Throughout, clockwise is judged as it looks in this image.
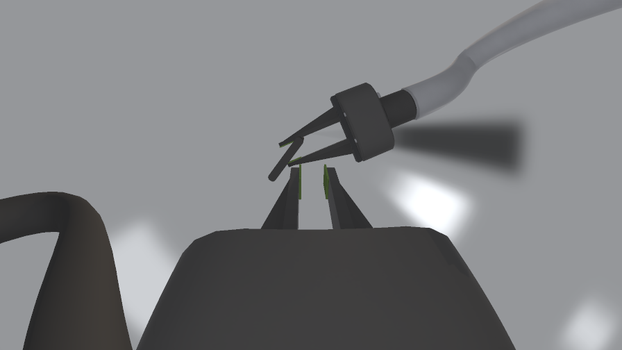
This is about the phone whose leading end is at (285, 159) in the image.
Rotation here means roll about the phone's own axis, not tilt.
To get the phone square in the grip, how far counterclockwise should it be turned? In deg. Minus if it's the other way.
-30
